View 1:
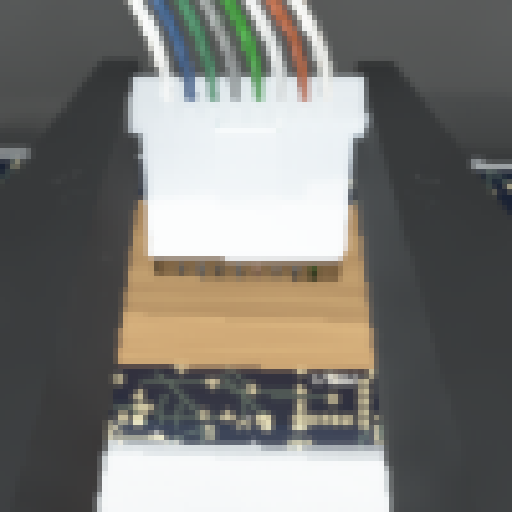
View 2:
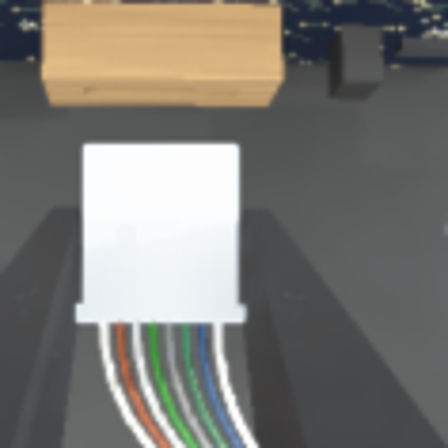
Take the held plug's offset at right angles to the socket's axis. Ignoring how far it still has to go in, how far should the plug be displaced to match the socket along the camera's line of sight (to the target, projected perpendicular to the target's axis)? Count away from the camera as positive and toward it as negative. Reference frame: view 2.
+3 mm
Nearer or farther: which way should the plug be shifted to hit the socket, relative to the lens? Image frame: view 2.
Farther
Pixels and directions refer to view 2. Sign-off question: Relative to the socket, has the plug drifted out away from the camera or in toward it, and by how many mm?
In toward the camera, 3 mm
